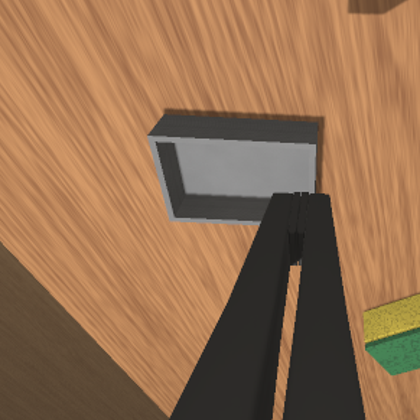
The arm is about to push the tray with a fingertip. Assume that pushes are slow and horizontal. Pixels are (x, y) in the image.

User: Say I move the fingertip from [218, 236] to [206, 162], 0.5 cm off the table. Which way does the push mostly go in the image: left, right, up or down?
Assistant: up

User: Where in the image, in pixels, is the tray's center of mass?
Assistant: [242, 169]

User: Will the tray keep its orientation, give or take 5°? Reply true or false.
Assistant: false
